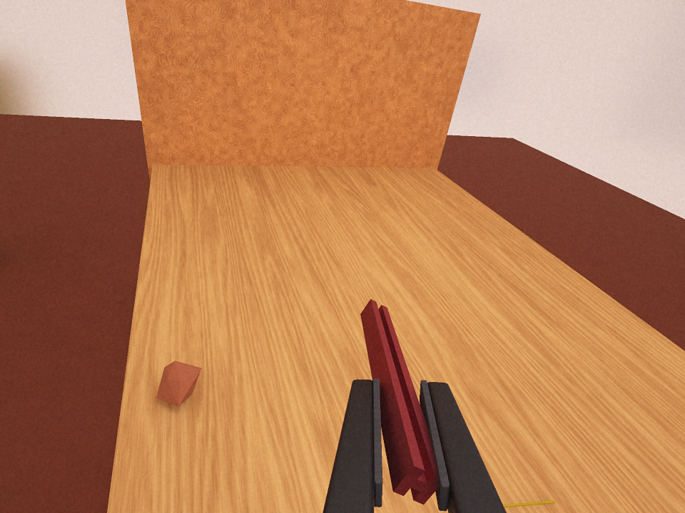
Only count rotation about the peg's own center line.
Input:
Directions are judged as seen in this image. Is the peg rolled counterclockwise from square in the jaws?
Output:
no
